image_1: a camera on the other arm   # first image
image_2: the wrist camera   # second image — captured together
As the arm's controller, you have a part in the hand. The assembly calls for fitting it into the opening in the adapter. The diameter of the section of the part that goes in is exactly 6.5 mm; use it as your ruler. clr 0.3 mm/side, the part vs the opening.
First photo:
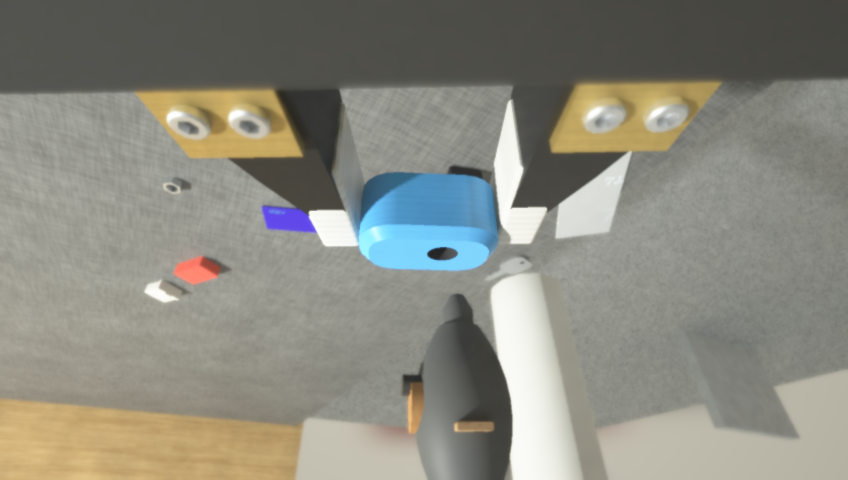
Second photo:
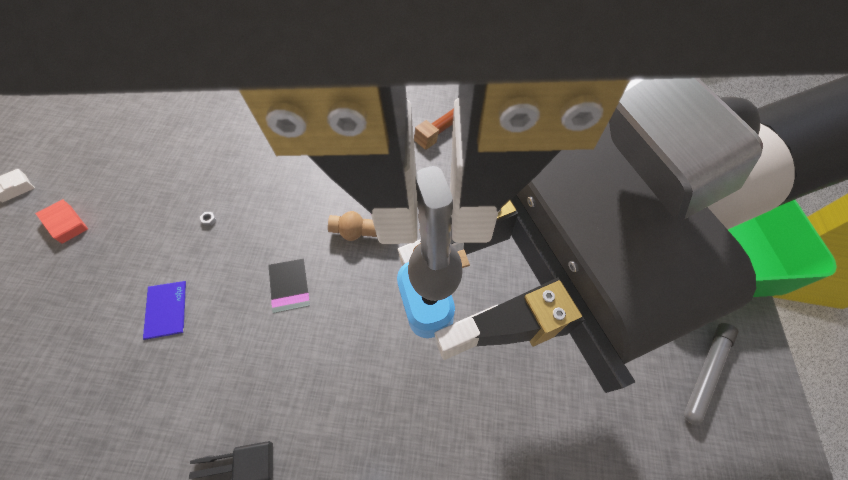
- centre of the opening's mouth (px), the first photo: (442, 254)
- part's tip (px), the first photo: (456, 296)
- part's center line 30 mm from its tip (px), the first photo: (464, 454)
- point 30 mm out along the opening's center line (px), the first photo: (447, 392)
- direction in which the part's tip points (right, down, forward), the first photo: [-0.01, -0.88, 0.47]
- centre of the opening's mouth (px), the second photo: (430, 296)
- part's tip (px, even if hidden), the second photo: (435, 292)
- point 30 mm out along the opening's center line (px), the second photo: (428, 269)
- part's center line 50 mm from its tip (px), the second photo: (434, 233)
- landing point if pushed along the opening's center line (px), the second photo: (435, 301)
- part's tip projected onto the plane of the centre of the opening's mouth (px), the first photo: (454, 251)
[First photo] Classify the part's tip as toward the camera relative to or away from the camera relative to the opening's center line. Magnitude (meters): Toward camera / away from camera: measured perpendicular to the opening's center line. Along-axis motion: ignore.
toward, 0.001 m
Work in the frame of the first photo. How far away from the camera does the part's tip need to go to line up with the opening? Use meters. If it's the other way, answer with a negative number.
0.001
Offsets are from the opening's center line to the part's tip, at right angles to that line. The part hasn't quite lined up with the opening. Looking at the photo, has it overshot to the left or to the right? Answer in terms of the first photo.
It has overshot to the right.
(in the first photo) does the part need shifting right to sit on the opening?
no
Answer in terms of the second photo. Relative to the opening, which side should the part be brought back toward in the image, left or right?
Left
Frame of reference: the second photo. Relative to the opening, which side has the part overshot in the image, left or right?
Right
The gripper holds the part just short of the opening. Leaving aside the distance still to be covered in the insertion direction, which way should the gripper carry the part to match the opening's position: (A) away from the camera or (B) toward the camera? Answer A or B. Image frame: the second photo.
A
